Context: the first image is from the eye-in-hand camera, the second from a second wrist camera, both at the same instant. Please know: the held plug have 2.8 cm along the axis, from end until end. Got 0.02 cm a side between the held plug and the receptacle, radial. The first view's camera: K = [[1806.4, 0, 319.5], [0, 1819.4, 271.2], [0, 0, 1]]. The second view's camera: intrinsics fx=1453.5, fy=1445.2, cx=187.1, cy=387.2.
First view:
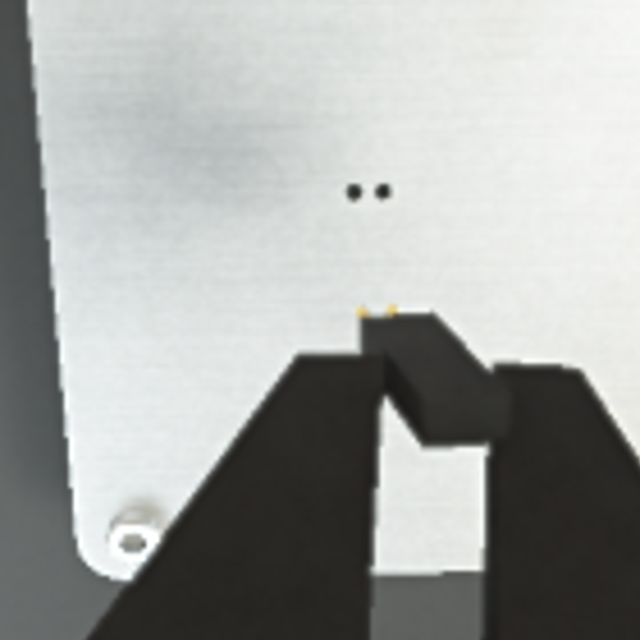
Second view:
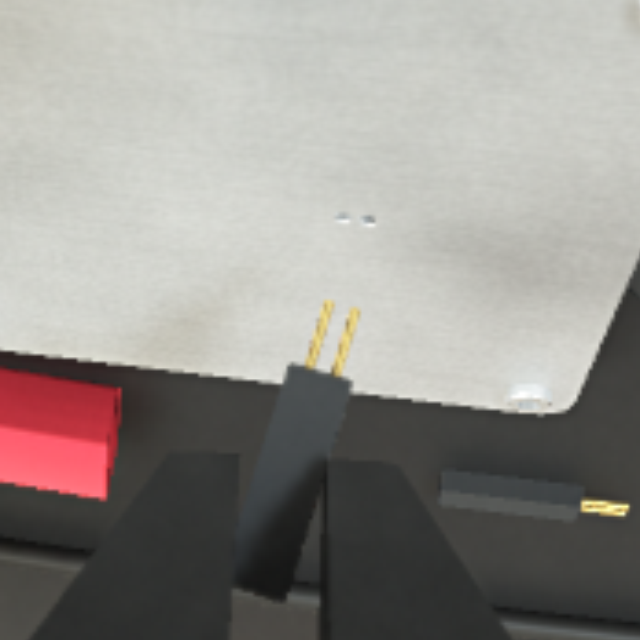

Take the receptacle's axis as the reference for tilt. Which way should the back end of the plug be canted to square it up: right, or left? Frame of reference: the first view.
It should be canted left.
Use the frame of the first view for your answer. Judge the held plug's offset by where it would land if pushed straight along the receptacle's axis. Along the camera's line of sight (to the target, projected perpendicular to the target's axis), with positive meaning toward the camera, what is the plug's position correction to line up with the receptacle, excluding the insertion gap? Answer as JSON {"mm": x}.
{"mm": 5}
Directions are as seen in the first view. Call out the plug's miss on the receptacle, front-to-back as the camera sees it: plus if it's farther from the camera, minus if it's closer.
+5 mm
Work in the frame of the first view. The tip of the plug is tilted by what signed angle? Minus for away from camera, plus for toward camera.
-13°
